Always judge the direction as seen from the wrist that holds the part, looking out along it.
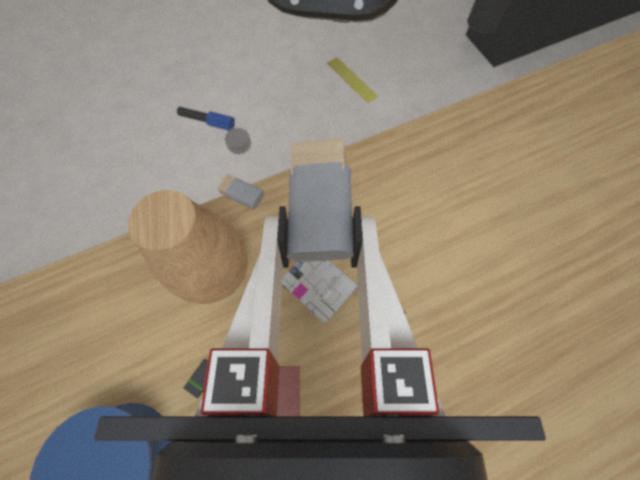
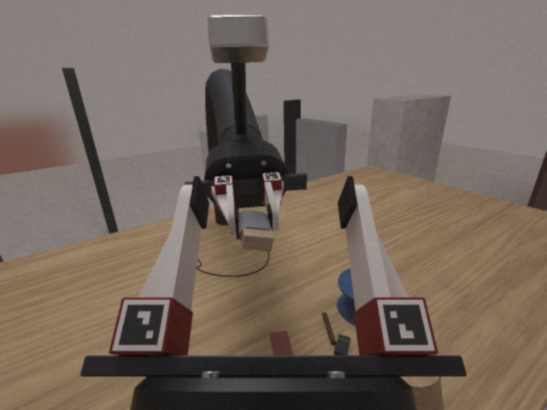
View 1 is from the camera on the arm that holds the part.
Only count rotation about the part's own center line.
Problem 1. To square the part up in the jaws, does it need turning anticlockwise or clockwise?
Clockwise

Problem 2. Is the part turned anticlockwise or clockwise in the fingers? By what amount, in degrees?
Anticlockwise, 11 deg
